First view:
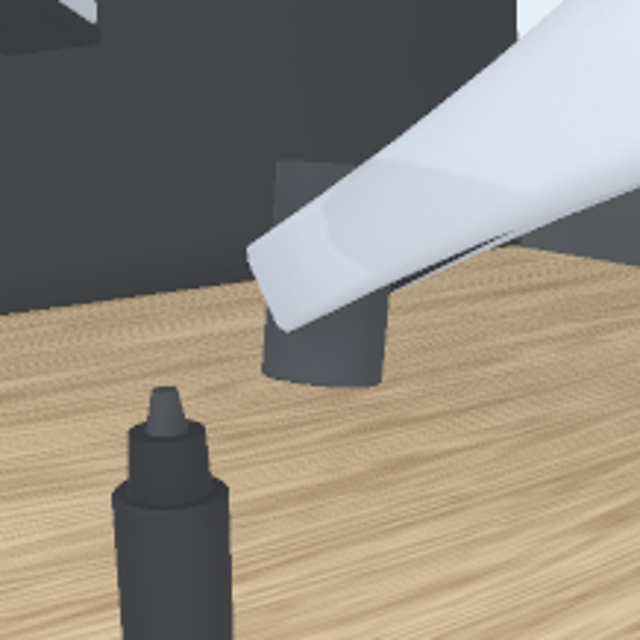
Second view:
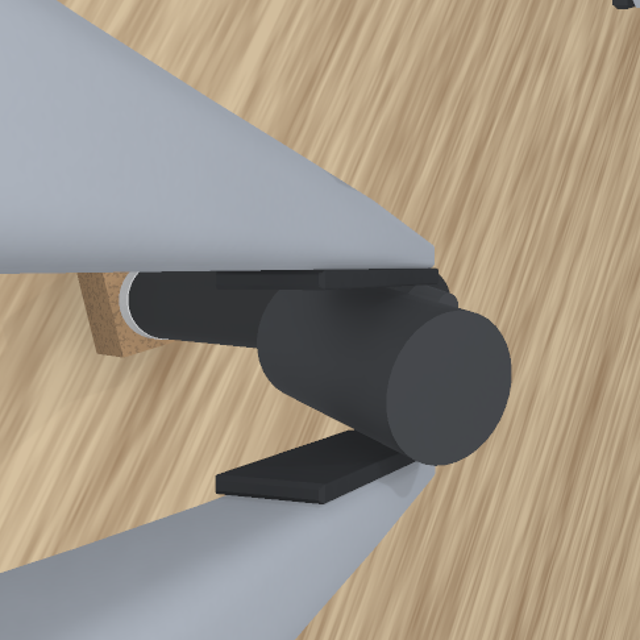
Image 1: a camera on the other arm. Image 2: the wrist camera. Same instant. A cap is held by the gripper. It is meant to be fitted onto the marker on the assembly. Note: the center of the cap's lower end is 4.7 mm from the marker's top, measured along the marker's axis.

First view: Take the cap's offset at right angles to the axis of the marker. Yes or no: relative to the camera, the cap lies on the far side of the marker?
No

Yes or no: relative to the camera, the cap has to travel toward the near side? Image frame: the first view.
No

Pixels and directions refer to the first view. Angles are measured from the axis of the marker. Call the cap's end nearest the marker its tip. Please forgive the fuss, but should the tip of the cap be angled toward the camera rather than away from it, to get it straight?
No

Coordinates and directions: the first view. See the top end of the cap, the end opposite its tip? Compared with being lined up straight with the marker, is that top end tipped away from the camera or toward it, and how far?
Away from the camera, 6 degrees.

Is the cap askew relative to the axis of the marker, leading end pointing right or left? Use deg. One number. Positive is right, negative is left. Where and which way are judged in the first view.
-7

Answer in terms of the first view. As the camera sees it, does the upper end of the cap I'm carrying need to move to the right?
No
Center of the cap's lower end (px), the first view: [321, 377]
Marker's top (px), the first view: [164, 389]
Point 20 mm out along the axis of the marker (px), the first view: [157, 268]
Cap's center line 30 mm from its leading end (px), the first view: [337, 175]
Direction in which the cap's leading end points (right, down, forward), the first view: [-0.07, 0.99, 0.11]
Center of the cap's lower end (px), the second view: [315, 334]
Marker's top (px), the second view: [448, 306]
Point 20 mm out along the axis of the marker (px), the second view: [534, 308]
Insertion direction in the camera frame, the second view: [-0.66, 0.03, 0.75]
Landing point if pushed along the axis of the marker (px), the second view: [298, 333]
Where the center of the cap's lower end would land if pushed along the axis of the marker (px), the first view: [322, 407]

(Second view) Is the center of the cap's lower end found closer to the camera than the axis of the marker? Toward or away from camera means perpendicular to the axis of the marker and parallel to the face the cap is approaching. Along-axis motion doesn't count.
Yes
